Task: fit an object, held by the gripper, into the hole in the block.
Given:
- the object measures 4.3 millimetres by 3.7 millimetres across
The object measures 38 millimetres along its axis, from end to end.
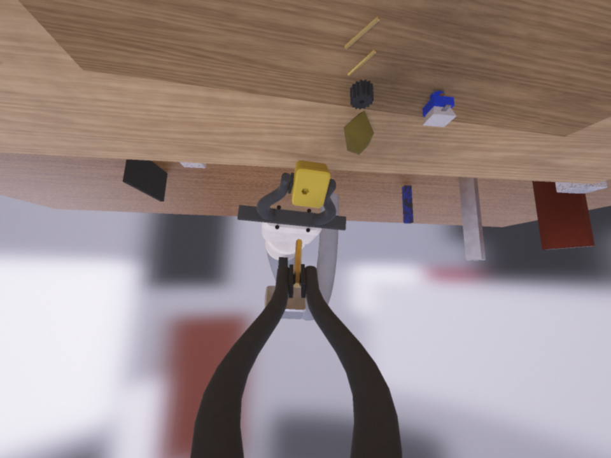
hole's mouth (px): (305, 191)
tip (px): (299, 241)
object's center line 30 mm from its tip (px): (297, 274)
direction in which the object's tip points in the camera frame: [0.01, -0.59, 0.81]
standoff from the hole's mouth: 25 mm
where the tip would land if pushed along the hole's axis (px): (297, 219)
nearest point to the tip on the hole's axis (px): (307, 211)
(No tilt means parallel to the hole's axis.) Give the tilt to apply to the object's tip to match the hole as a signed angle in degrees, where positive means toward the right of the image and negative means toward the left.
-4°
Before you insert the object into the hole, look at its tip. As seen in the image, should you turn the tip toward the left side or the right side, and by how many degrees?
The left side, 4 degrees
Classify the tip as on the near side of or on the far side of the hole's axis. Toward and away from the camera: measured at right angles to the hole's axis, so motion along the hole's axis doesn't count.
far side
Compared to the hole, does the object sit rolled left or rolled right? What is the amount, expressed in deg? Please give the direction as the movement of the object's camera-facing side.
Can't tell exactly from this view: probably between 34 deg left and 8 deg right. I'd look again from closer, or from another side.
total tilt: 5 deg
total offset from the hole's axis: 24 mm
